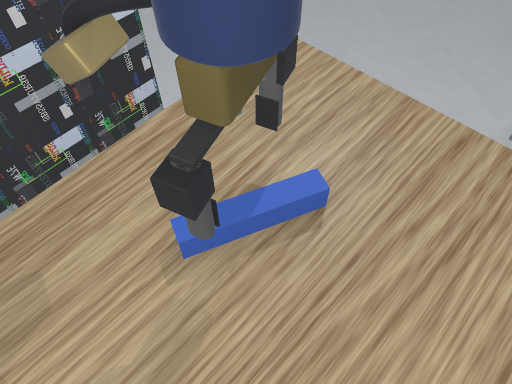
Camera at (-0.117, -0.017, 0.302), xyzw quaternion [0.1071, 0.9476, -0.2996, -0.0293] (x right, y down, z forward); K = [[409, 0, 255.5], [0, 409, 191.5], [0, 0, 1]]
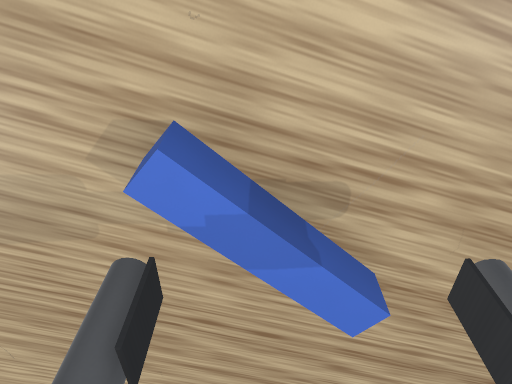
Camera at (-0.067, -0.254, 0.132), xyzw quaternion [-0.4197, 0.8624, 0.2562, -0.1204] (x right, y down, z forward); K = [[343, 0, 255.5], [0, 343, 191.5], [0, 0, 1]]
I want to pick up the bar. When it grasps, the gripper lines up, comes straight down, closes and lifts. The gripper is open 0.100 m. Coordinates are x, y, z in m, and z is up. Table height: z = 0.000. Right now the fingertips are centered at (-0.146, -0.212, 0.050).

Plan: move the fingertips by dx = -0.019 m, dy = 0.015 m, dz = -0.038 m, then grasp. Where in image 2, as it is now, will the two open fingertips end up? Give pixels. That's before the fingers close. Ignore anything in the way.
(187, 252) and (399, 253)

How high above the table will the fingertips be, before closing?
0.012 m

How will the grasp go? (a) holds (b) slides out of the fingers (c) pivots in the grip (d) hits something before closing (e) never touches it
a

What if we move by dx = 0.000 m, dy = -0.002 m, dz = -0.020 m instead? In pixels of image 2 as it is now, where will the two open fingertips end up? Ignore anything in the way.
(176, 236) and (436, 237)

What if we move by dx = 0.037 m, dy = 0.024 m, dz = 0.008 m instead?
(4, 263) and (341, 265)
